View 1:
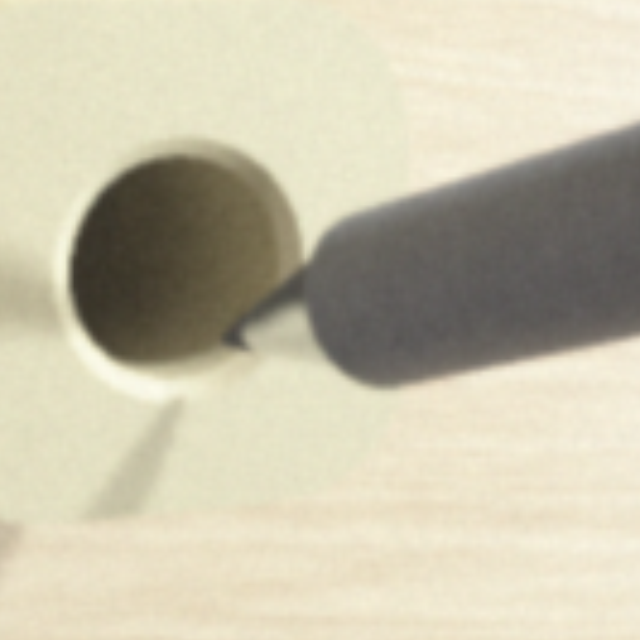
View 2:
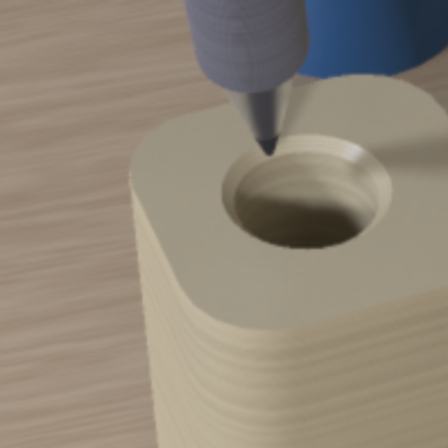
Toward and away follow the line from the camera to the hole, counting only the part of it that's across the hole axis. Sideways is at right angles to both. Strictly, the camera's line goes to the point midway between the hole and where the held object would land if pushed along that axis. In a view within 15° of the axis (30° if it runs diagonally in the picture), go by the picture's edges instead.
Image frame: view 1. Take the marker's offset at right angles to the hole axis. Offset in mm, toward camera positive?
-5 mm
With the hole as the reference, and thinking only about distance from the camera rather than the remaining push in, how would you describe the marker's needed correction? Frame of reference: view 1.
Closer to the camera
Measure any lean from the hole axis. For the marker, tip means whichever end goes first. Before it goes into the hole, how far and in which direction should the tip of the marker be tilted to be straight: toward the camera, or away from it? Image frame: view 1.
4° away from the camera
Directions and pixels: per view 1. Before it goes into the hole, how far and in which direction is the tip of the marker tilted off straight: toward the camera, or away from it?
4° toward the camera
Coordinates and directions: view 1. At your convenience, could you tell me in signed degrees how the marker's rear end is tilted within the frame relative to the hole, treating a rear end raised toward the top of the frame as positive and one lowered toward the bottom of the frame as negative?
+17°
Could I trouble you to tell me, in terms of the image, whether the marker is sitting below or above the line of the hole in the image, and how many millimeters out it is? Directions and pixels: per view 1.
Below, 4 mm
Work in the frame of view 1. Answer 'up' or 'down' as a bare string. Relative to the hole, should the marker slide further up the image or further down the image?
up
